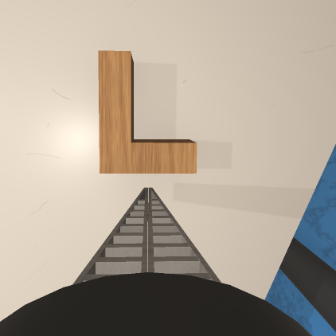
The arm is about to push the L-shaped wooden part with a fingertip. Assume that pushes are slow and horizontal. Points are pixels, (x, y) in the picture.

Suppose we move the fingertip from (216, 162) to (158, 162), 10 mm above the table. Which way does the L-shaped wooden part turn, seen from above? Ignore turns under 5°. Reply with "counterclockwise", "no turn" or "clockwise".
clockwise
